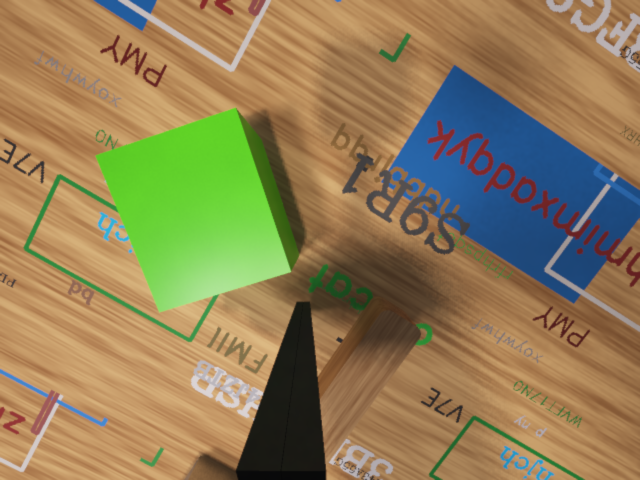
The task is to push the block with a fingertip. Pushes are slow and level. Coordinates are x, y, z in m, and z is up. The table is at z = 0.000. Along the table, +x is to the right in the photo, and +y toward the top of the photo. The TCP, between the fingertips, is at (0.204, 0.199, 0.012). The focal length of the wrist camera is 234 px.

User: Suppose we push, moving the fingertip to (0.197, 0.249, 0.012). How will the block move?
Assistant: It slides, and turns counterclockwise by about 25° (seen from above).
